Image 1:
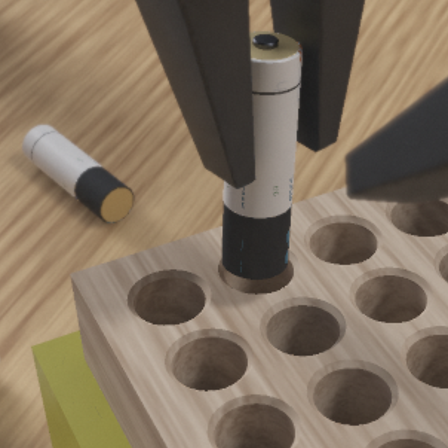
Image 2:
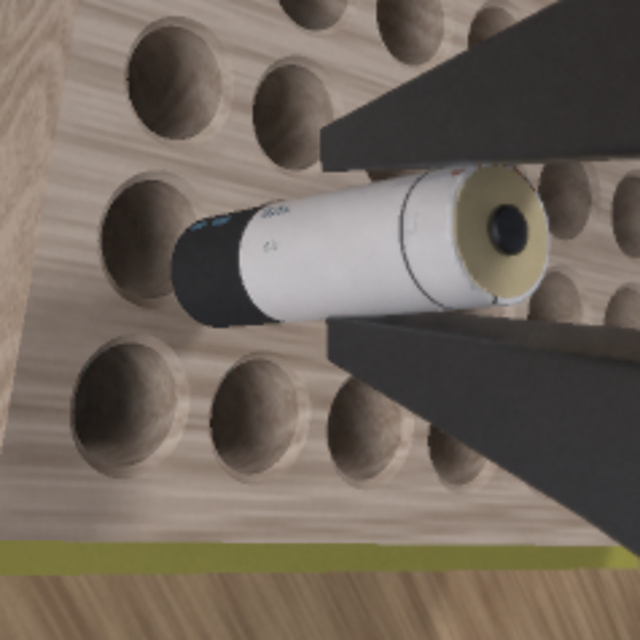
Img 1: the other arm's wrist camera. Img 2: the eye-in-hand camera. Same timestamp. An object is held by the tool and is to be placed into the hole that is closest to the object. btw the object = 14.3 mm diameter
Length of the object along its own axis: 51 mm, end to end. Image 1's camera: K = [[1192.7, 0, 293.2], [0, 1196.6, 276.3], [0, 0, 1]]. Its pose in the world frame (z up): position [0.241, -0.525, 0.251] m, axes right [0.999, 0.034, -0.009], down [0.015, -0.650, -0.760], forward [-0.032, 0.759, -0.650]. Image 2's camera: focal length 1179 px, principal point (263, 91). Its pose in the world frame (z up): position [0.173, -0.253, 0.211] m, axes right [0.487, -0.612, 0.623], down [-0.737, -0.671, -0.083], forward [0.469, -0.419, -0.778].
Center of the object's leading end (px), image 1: (254, 261)
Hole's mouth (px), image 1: (258, 267)
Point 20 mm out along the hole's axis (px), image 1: (256, 194)
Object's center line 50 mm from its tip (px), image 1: (265, 45)
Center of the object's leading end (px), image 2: (215, 272)
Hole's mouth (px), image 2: (157, 239)
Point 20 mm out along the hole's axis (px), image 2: (250, 241)
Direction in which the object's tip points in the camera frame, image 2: [-0.59, 0.20, 0.78]
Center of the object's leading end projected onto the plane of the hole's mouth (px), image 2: (186, 270)
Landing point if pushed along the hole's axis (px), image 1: (255, 285)
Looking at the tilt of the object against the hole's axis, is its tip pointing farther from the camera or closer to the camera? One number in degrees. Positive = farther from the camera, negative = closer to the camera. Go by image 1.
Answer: -6
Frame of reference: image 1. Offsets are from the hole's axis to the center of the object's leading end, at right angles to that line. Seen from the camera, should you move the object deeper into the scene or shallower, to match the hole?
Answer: Deeper
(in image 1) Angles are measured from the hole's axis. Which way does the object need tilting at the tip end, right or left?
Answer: Right
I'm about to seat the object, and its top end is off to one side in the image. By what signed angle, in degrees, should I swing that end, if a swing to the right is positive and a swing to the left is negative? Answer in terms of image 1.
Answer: -4°
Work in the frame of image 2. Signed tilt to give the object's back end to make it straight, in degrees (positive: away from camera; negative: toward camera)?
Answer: +3°
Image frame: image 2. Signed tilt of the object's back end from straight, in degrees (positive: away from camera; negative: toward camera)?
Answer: -3°
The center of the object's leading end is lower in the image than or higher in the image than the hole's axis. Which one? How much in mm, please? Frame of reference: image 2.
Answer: Lower, 3.9 mm
